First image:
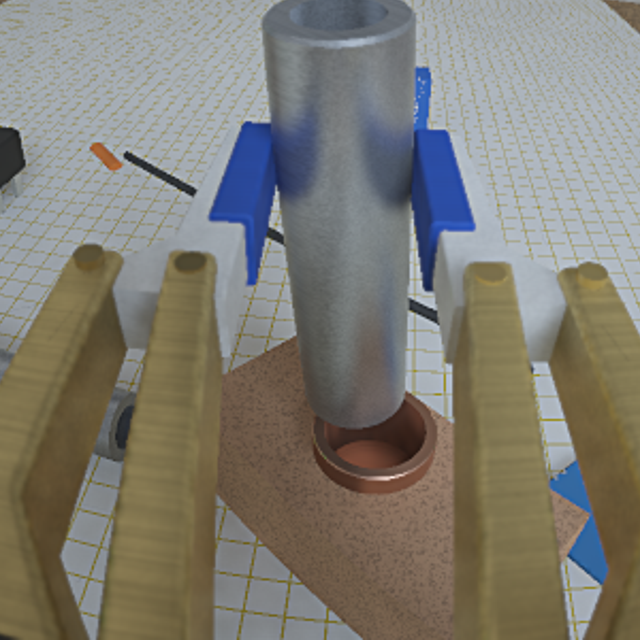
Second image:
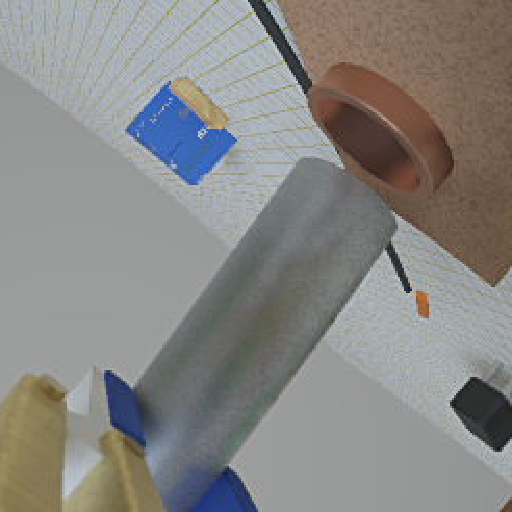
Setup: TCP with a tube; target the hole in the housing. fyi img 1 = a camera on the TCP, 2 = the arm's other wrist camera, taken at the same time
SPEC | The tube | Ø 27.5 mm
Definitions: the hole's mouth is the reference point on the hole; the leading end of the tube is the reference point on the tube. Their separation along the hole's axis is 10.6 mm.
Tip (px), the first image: (355, 387)
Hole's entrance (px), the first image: (375, 428)
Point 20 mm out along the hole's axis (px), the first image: (379, 382)
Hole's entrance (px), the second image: (368, 145)
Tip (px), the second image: (346, 197)
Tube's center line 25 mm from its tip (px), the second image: (287, 280)
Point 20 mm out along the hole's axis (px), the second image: (313, 208)
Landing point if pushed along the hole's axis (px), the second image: (373, 165)
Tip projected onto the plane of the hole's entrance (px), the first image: (353, 411)
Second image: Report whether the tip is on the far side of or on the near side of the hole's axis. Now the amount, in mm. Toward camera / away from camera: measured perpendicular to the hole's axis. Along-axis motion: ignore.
8 mm to the far side
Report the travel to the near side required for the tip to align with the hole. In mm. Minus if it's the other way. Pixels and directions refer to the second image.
8
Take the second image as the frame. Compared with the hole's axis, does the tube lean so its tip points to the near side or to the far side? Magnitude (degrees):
4° to the far side
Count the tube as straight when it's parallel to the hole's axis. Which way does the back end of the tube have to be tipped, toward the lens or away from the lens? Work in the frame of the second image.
Away from the lens
